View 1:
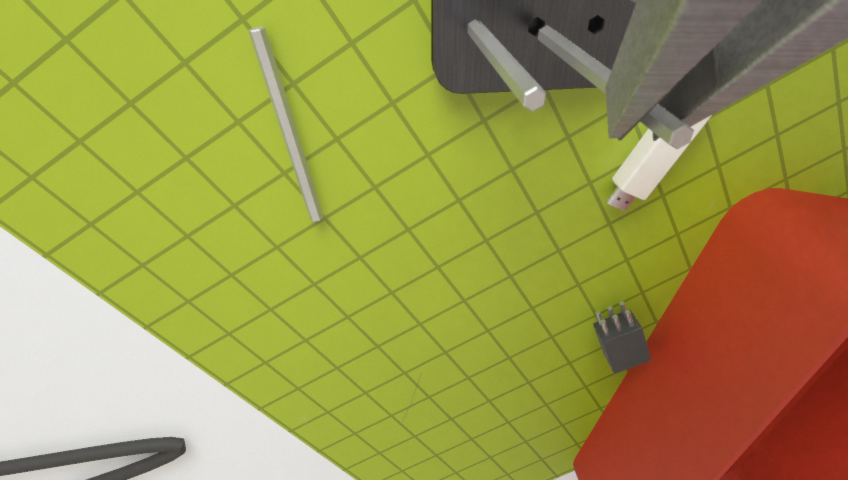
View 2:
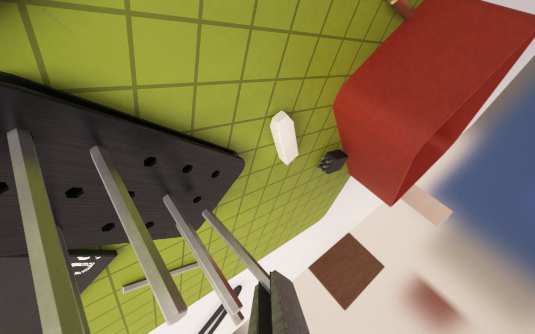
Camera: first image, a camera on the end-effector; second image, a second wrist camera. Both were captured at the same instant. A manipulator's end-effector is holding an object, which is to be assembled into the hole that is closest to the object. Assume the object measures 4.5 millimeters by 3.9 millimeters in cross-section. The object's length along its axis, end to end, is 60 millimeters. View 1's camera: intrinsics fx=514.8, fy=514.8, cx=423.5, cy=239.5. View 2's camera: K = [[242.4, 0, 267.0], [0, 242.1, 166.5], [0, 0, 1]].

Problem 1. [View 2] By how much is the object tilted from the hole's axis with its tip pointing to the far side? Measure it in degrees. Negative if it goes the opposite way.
0

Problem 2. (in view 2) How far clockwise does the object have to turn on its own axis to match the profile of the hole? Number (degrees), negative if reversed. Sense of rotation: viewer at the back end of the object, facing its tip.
-1
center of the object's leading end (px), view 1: (545, 34)
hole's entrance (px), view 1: (536, 26)
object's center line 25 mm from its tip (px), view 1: (588, 66)
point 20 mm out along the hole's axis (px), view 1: (561, 46)
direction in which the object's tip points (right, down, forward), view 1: [-0.19, -0.59, 0.78]
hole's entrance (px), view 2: (197, 199)
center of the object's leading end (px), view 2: (205, 211)
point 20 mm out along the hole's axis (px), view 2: (218, 229)
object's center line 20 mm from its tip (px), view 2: (230, 240)
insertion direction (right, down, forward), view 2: [-0.62, -0.62, 0.48]
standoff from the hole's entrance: 8.2 mm
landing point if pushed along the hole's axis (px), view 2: (197, 199)
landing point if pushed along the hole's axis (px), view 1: (536, 26)
